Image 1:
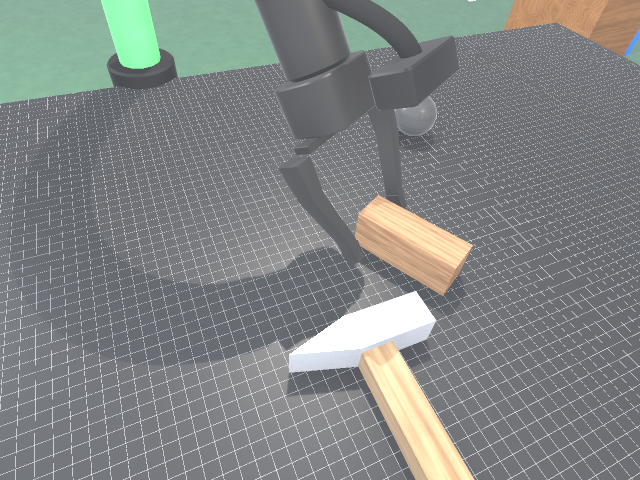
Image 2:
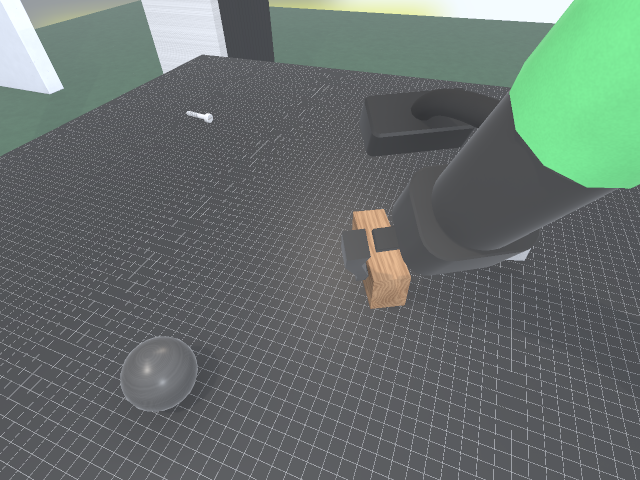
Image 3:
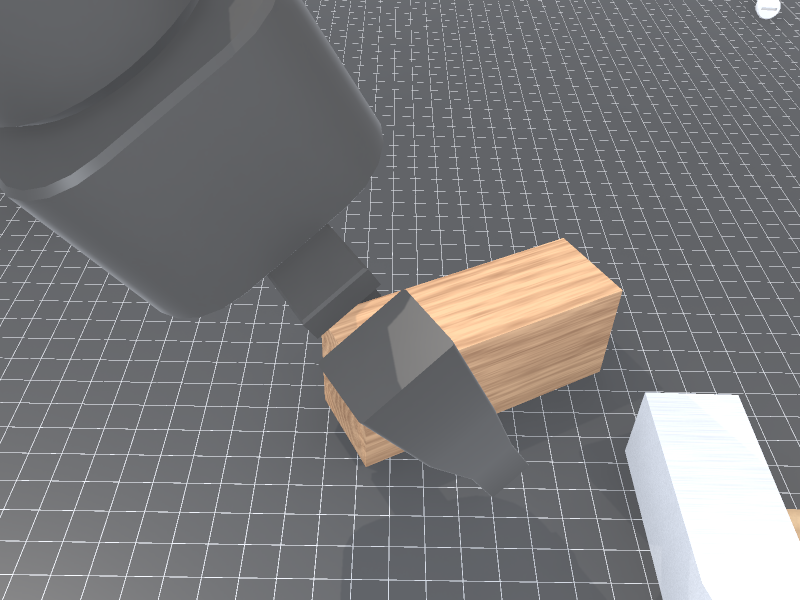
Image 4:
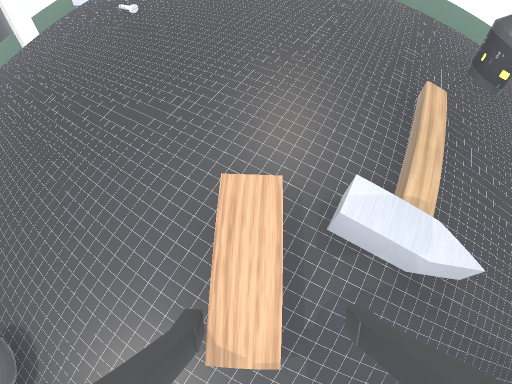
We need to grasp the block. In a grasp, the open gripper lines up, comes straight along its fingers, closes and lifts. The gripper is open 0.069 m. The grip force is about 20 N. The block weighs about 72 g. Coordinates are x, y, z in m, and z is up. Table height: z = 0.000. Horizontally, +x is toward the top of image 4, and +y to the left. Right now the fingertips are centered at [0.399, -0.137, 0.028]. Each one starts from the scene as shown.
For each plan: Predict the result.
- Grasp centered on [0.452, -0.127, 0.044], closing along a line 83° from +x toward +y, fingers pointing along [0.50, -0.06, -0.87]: The fingers miss it, and close on air.
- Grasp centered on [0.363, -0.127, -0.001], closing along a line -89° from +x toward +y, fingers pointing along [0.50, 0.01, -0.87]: A finger hits the table on the way in.
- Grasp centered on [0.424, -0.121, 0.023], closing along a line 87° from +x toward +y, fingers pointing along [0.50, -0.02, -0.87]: It's held firmly, and lifts cleanly.
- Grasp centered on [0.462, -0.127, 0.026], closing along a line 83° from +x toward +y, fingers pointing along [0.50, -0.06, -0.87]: It's held firmly, and lifts cleanly.
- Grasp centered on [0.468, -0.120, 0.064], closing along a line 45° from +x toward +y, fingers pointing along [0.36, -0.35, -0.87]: The fingers miss it, and close on air.
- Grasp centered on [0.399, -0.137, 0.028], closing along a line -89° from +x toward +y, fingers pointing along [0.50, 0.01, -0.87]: It's held firmly, and lifts cleanly.
